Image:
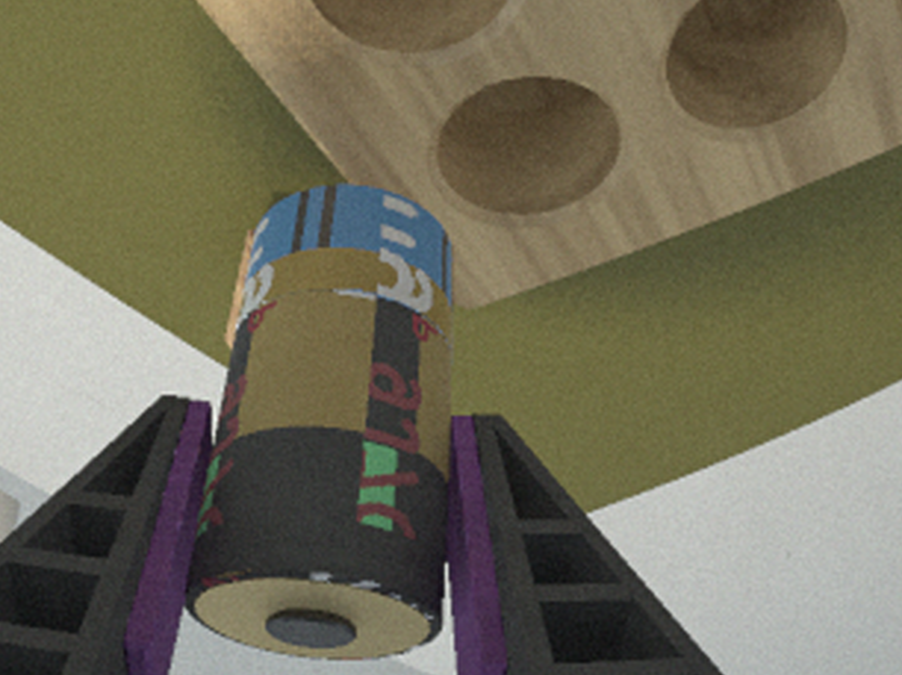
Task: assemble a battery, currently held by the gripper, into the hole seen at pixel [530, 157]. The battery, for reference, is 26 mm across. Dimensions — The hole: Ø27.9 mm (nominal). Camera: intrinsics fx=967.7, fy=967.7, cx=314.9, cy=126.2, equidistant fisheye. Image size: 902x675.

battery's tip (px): (352, 253)
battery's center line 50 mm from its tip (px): (311, 623)
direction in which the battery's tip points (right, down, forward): [0.10, -0.66, 0.75]
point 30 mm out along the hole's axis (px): (552, 319)
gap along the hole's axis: 21.2 mm
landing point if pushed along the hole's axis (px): (357, 143)
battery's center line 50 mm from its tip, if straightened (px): (333, 625)

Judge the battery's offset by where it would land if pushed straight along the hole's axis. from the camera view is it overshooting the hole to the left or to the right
to the left

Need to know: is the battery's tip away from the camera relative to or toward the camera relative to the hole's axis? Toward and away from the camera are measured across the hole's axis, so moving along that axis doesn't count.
toward

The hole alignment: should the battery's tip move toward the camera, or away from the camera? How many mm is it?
away, 4.6 mm

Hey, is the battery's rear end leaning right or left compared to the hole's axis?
left

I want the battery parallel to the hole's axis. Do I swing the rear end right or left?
right

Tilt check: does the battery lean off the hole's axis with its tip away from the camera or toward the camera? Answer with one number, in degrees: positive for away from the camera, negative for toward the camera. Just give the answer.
1
